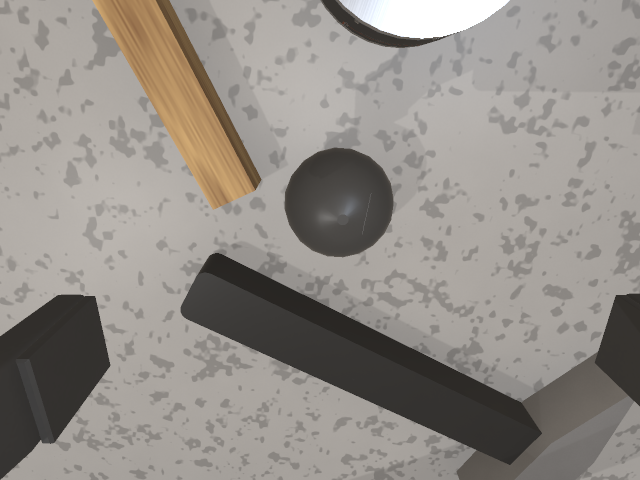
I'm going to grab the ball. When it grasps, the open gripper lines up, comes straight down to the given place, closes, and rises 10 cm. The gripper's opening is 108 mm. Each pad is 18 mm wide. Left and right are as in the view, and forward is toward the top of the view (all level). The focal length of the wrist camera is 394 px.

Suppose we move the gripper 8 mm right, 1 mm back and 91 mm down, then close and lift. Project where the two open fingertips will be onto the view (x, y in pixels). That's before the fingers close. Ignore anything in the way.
[228, 211] and [477, 212]

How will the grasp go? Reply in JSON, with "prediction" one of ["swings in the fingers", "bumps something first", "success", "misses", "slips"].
{"prediction": "success"}
